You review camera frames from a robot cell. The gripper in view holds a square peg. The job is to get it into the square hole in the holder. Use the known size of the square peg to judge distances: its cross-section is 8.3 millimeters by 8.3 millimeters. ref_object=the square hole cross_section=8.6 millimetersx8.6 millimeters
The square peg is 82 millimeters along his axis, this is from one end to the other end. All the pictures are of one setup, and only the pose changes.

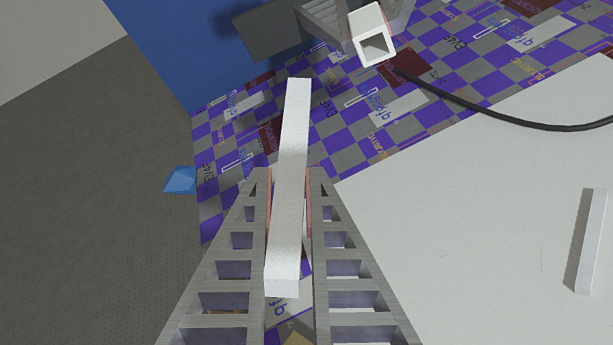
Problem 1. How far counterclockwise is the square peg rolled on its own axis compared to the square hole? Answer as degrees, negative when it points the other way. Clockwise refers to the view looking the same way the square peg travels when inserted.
-26
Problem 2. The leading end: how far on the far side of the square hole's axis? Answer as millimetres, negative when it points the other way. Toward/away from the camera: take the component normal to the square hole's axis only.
9.9
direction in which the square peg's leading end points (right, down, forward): [0.04, -0.71, 0.70]

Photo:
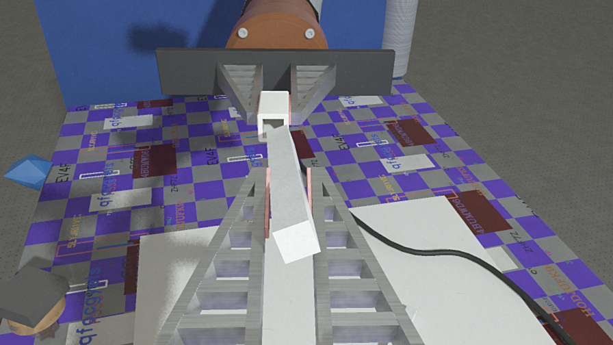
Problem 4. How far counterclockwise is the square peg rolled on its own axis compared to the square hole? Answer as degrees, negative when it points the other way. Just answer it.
19
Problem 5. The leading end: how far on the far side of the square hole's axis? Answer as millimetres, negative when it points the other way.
-0.5
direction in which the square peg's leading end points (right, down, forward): [-0.10, -0.34, 0.93]

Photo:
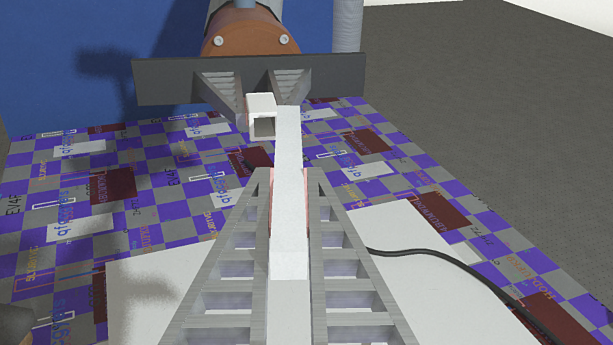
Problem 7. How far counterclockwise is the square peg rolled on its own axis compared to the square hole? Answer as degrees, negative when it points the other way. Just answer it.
0
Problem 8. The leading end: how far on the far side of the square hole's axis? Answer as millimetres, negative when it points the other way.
-7.2
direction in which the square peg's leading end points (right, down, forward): [-0.03, -0.51, 0.86]

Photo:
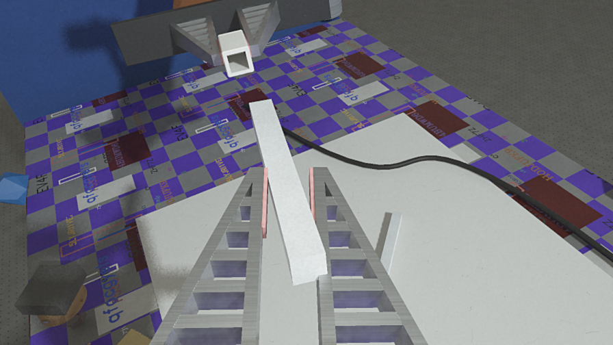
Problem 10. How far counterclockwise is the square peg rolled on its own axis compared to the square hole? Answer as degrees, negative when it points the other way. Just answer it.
-4
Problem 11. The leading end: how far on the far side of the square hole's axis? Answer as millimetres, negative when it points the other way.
2.2
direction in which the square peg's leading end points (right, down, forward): [-0.21, -0.55, 0.81]
